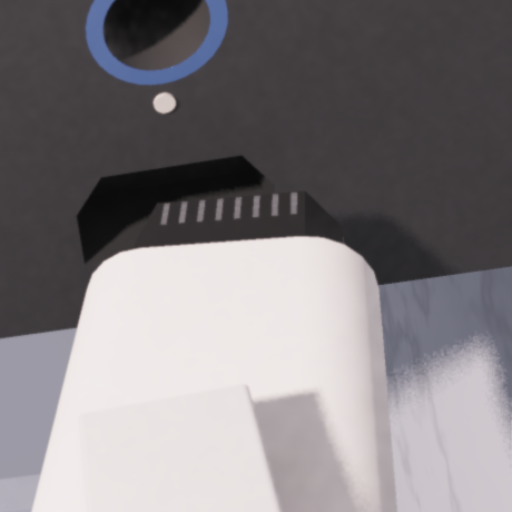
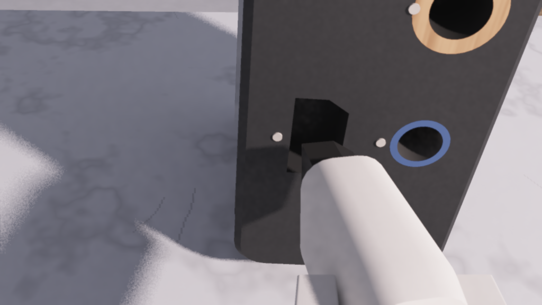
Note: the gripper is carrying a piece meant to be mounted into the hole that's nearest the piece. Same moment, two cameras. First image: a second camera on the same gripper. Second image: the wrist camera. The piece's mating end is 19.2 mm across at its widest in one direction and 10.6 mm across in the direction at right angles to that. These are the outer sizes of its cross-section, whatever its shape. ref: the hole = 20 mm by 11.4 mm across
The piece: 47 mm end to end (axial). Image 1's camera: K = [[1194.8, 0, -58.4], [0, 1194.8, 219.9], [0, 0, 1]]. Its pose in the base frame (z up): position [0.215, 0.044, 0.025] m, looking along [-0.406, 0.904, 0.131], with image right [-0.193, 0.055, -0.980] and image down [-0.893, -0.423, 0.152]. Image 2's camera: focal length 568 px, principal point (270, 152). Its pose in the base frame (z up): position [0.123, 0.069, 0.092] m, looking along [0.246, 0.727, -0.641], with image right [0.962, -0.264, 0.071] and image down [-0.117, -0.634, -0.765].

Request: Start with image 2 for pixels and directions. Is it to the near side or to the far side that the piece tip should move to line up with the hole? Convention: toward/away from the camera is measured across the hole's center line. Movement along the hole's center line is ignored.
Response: near side

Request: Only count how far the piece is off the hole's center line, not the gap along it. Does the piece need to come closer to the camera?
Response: Yes.

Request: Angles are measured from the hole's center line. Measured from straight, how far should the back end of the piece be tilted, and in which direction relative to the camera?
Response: 11°, away from the camera

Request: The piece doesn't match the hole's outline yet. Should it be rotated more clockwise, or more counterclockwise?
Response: It should be rotated more clockwise.

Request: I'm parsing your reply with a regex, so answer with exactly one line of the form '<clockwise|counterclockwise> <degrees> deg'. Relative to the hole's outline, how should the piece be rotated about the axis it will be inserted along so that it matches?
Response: clockwise 4 deg

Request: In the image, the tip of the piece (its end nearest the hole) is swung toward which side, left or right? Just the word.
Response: left

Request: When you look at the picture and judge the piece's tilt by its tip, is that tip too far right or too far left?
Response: The tip is too far left.

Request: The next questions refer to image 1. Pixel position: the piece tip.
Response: (237, 242)

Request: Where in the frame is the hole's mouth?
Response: (175, 209)

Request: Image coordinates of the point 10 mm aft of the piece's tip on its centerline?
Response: (231, 305)

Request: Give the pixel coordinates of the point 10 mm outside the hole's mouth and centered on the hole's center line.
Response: (190, 276)

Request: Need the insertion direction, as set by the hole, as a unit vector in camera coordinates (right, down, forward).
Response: [0.00, -0.64, 0.76]

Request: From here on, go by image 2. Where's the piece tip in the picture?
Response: (326, 182)

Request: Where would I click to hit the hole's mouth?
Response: (317, 138)

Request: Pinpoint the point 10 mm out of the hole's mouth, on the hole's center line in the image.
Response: (320, 169)

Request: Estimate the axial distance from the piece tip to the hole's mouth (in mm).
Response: 8.4

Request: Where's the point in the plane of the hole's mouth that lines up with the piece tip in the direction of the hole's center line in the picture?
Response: (323, 156)

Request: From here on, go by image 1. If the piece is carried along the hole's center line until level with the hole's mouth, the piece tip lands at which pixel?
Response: (221, 188)

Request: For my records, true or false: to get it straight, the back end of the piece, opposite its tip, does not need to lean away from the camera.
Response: False
